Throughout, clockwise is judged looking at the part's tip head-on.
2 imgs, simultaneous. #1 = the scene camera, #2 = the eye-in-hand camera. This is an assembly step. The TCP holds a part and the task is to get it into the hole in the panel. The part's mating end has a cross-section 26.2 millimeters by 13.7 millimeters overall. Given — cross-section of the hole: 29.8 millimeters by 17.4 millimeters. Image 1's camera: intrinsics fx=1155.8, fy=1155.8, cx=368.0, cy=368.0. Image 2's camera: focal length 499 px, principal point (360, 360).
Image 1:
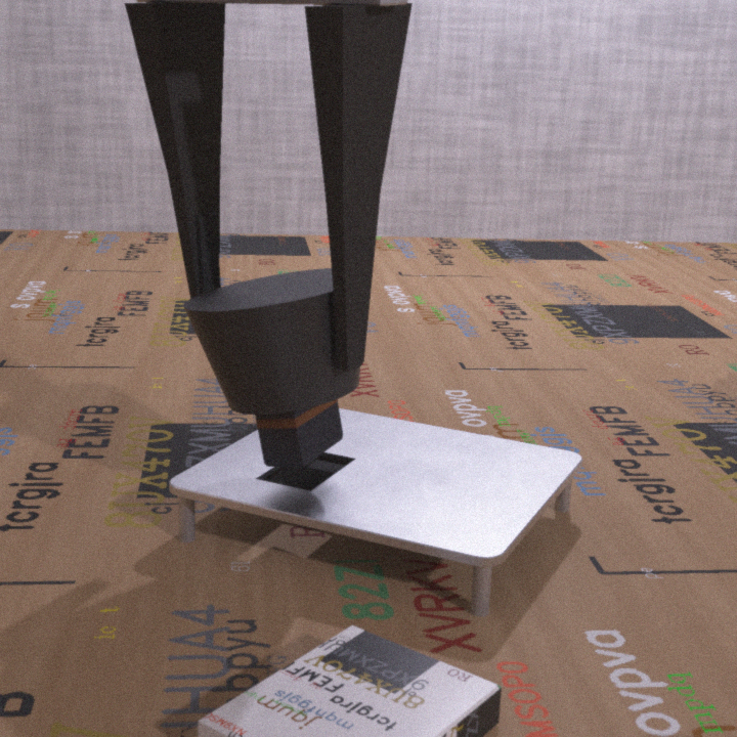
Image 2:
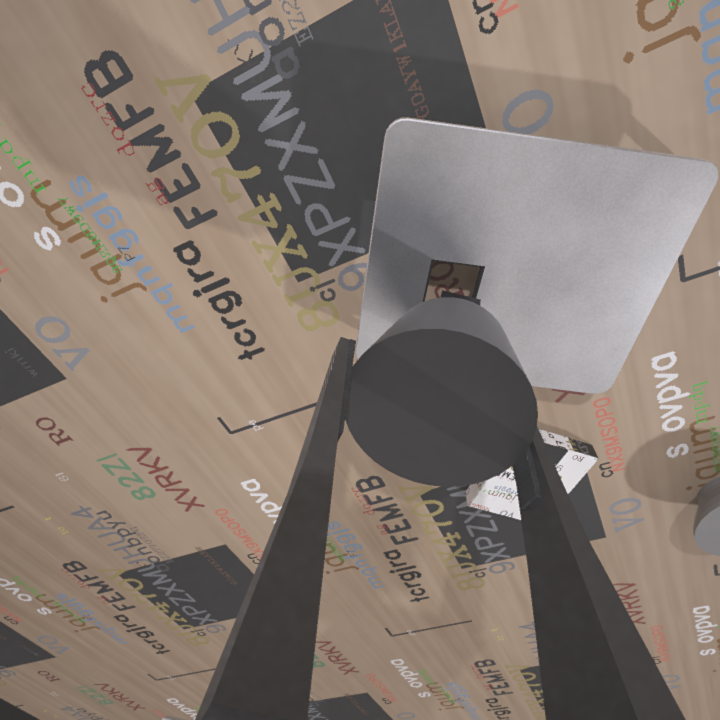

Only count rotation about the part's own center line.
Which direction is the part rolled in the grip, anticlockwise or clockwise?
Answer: Clockwise

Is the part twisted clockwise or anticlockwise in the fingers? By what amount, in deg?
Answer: Clockwise, 13°
